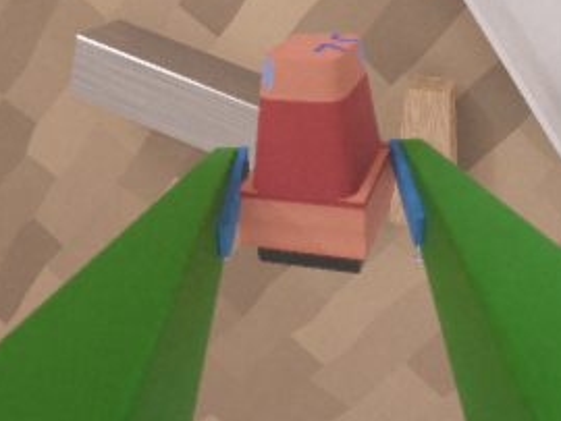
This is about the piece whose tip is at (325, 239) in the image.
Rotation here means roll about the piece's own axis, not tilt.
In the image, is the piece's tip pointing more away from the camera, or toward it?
Away
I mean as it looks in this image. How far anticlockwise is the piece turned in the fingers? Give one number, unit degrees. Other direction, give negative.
-19
